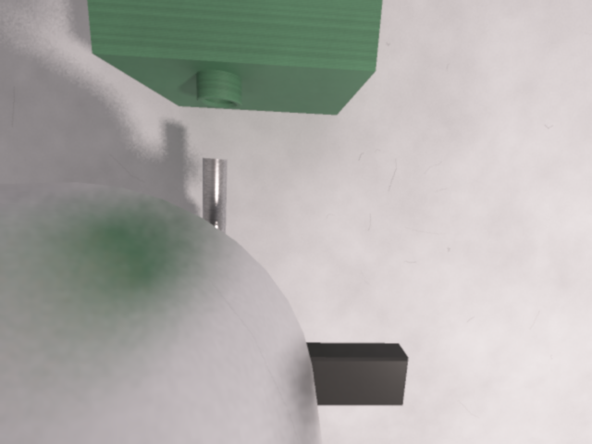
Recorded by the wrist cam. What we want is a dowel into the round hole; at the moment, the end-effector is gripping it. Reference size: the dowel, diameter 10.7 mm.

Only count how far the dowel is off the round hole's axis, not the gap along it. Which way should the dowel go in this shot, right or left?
It should go right.
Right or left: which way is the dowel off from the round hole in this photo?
It's off to the left.
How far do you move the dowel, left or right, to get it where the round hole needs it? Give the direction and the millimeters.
2.2 mm right
